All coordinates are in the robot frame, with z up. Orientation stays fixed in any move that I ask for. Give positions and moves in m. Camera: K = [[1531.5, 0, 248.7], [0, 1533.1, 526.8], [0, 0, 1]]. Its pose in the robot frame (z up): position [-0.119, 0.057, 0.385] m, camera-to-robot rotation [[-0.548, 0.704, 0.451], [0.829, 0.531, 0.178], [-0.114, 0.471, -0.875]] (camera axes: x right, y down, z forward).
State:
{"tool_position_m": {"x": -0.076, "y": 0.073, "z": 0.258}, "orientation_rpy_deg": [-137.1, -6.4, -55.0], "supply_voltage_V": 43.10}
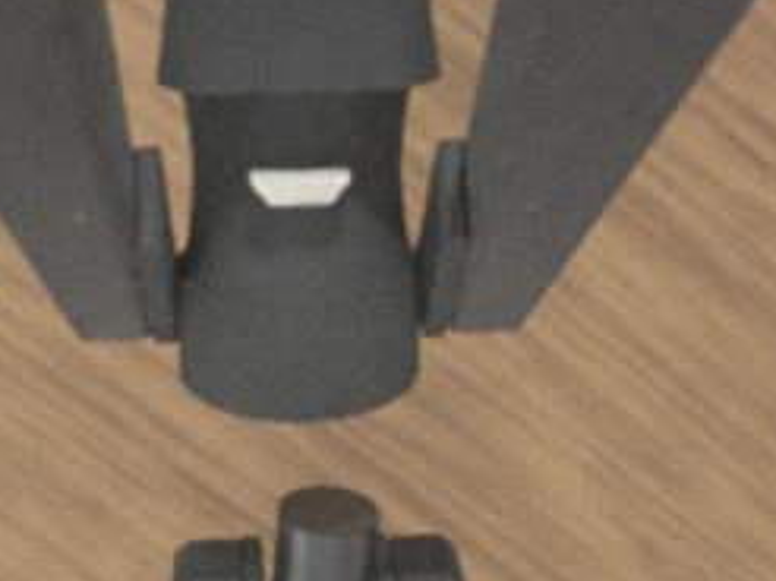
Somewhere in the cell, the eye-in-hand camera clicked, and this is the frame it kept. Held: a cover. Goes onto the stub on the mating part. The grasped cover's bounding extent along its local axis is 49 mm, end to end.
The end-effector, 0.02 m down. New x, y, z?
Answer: {"x": -0.076, "y": 0.073, "z": 0.238}
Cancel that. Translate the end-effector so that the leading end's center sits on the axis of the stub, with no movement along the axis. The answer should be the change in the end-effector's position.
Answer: {"x": -0.002, "y": 0.003, "z": 0.000}
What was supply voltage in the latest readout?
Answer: 43.10 V
